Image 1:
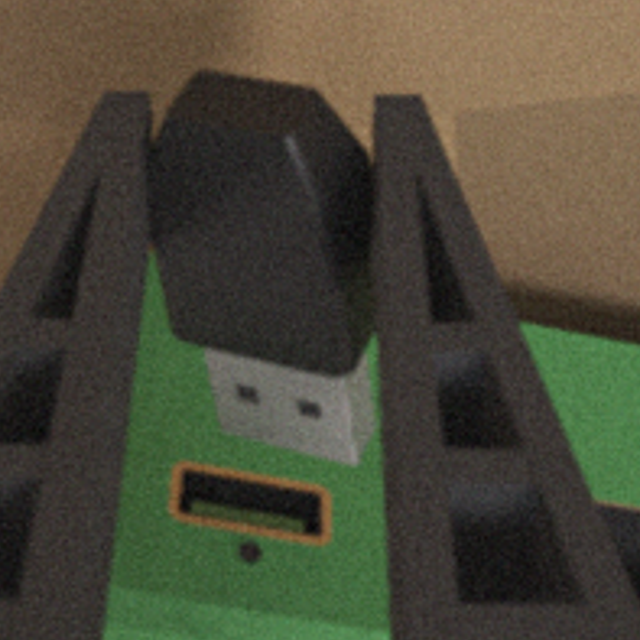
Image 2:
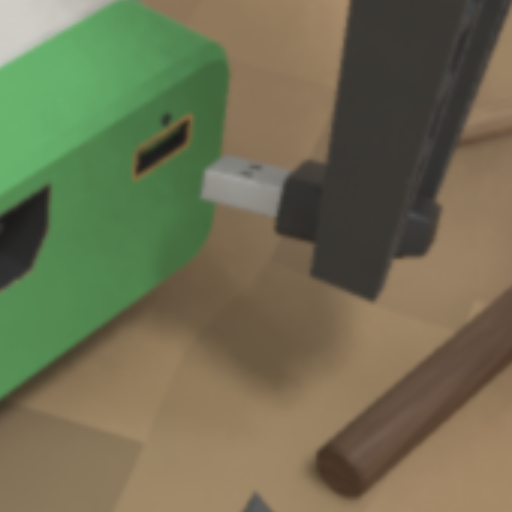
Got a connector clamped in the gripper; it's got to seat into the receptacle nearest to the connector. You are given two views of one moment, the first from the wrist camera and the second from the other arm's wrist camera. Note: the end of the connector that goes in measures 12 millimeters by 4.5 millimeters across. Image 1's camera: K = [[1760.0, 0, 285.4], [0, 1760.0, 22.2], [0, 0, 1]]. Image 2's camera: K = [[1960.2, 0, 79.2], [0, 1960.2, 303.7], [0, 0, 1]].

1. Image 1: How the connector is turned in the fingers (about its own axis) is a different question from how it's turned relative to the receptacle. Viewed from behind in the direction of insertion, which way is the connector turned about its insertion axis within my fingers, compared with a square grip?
Clockwise
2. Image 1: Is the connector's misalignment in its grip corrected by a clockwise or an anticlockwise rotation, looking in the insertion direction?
Anticlockwise
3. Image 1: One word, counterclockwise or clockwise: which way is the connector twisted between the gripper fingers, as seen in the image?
clockwise
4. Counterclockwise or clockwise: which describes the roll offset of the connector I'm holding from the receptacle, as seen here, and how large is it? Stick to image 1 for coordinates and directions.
Clockwise, 23°.
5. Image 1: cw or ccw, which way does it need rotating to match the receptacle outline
ccw
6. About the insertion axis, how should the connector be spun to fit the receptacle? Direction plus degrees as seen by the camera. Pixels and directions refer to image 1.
CCW 23°
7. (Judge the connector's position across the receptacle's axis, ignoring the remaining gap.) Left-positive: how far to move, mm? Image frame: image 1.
2 mm
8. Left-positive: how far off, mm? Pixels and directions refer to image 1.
-2 mm
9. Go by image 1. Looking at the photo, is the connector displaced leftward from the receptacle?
No
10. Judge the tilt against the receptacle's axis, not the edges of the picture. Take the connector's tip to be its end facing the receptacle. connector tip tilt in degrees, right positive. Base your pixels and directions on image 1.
20
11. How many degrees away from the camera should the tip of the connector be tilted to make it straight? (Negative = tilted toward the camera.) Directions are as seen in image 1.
-6°
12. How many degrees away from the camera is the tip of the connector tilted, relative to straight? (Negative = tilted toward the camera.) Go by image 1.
6°
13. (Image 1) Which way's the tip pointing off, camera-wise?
Away from the camera.
